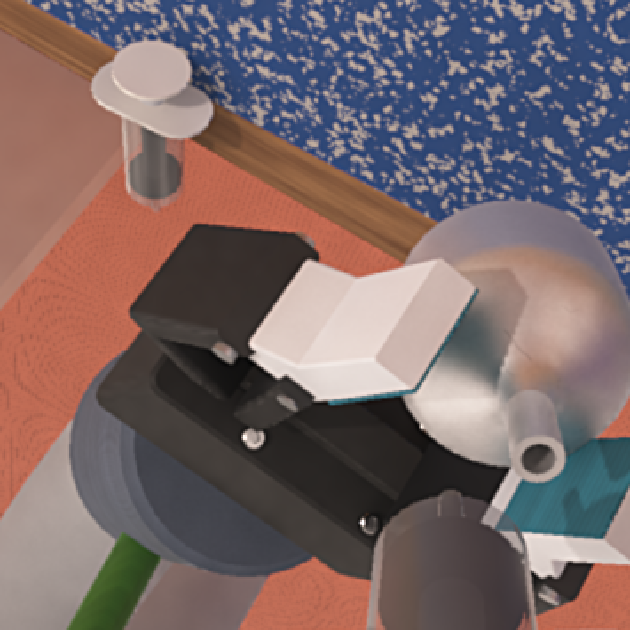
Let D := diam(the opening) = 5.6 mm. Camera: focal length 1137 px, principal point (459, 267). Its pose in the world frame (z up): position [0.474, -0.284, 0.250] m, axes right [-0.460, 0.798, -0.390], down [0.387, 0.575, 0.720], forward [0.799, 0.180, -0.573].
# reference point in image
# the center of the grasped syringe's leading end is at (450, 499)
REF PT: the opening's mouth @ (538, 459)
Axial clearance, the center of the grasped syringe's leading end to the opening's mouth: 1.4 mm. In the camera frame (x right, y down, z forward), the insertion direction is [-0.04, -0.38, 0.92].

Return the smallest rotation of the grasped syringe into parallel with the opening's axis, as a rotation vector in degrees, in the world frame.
[-2, 0, -2]
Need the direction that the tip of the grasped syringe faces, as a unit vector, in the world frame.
[0.61, -0.05, -0.79]
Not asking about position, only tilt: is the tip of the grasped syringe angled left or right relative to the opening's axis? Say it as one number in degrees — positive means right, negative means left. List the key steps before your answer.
Tip at (450, 499)
20 mm back along its center line: (451, 576)
If it were straight, that would be at (456, 580)
The difference has a component of 4.2 px left
At about 7.08 px/mm, that's 4.2 / 7.08 = 0.6 mm
Its back end leans asin(0.6 / 20) = 2° that way, so its tip points right
Final answer: 2
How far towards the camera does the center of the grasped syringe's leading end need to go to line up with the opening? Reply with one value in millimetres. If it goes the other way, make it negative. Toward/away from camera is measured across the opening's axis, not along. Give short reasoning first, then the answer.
Tip at (450, 499), opening at (538, 459)
Gap along the axis ≈ 1.4 mm
Pushed straight in, it lands at (450, 494)
Its miss has a component of 23.6 px away from the camera
Scale that way ≈ 5.39 px/mm
Offset = 23.6 / 5.39 = 4.4 mm
Final answer: 4.4
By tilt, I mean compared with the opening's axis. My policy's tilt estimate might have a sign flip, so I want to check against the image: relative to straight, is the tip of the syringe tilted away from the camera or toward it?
The tip is tilted away from the camera.
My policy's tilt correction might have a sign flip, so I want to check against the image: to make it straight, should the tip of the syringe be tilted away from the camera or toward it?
The tip should be tilted toward the camera.
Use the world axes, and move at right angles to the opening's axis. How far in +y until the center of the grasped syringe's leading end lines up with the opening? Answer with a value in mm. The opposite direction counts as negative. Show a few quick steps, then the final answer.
Move right ≈ 14.5 mm, along [-0.51, 0.71, -0.48]
Move away from the camera ≈ -4.4 mm, along [0.61, 0.69, 0.39]
y: 14.5 × 0.71 + -4.4 × 0.69 = 7.3 mm
Final answer: 7.3
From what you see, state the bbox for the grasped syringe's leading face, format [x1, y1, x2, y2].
[439, 489, 462, 509]
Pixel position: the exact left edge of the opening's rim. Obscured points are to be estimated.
(520, 461)
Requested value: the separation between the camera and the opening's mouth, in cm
18.2 cm
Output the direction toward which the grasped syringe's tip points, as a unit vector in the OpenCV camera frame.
[-0.01, -0.36, 0.93]
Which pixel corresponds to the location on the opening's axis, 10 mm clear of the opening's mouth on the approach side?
(545, 495)
